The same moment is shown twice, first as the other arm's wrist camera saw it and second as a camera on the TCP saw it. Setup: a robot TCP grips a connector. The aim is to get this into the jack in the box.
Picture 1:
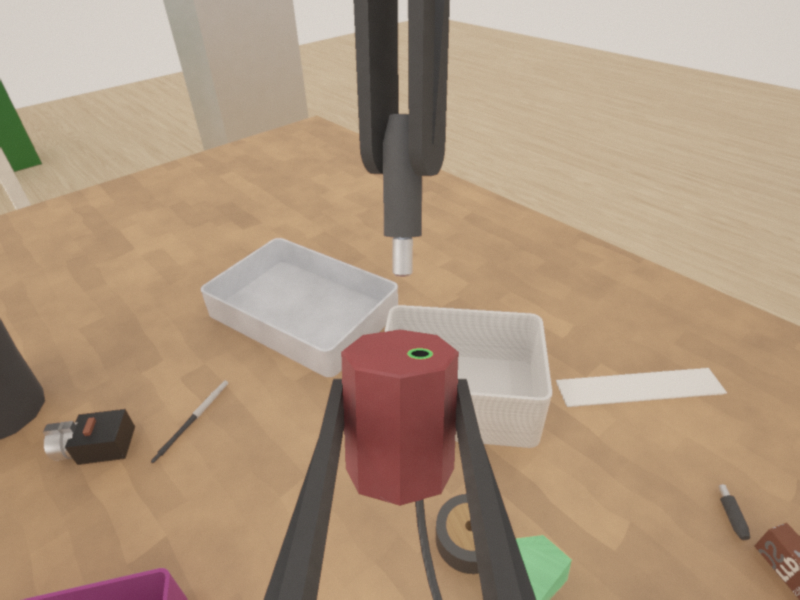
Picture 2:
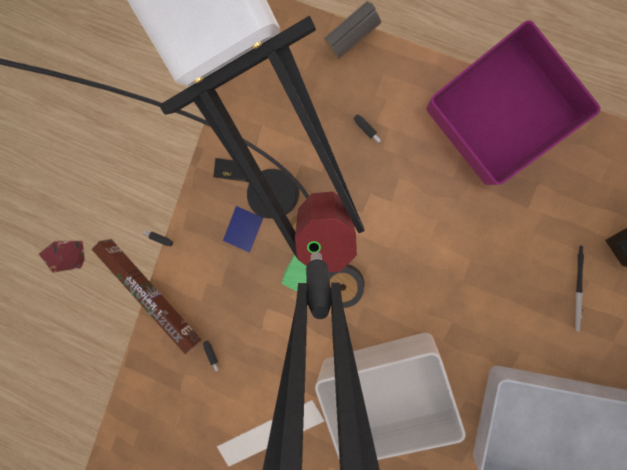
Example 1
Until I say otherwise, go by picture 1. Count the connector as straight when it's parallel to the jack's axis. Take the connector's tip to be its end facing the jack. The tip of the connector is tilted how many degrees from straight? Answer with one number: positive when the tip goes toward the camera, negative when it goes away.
+5°

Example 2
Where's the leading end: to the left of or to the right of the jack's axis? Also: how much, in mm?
5.3 mm left

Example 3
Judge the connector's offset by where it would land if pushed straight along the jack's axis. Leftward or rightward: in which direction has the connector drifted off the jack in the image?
Leftward

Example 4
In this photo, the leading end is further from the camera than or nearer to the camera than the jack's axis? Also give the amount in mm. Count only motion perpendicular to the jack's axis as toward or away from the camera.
7.9 mm nearer

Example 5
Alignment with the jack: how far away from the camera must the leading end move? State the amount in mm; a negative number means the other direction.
7.9
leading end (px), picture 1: (402, 275)
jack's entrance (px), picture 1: (420, 353)
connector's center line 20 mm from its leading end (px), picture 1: (402, 202)
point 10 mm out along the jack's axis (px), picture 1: (420, 323)
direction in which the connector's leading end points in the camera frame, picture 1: [0.00, 0.97, 0.22]
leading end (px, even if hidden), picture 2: (316, 255)
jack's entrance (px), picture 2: (313, 247)
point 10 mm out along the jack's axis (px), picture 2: (313, 255)
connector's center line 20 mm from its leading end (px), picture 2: (317, 280)
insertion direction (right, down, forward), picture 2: [0.01, -0.44, 0.90]
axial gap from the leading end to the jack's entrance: 27.0 mm
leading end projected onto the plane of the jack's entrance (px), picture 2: (316, 232)
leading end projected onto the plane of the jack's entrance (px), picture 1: (402, 364)
